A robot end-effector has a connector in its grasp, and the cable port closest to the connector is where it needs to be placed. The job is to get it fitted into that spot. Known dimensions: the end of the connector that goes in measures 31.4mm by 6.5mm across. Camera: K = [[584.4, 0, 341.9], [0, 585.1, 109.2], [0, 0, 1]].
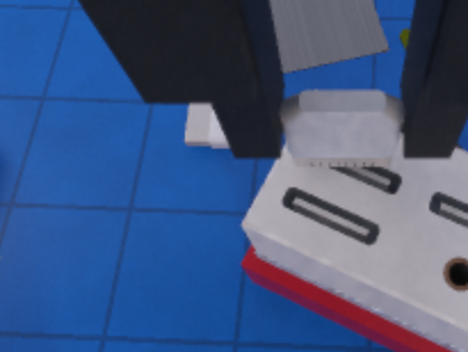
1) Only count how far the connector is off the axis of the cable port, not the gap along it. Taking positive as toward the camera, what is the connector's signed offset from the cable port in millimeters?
-2.1 mm
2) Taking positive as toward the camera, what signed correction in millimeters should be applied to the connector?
+2.1 mm
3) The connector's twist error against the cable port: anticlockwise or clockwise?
The twist error is anticlockwise.
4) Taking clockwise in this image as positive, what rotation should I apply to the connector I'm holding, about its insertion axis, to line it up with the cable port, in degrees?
+25°
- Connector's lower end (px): [342, 157]
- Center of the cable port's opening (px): [353, 166]
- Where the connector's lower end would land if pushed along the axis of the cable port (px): [342, 160]
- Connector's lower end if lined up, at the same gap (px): [354, 164]
